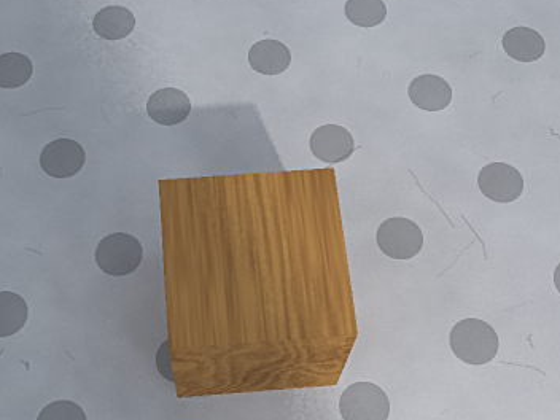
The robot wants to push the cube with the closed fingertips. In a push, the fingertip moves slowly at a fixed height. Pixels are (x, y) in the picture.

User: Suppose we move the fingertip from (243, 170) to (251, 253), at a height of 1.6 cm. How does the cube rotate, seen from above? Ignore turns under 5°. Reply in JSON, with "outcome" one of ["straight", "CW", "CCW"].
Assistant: {"outcome": "straight"}
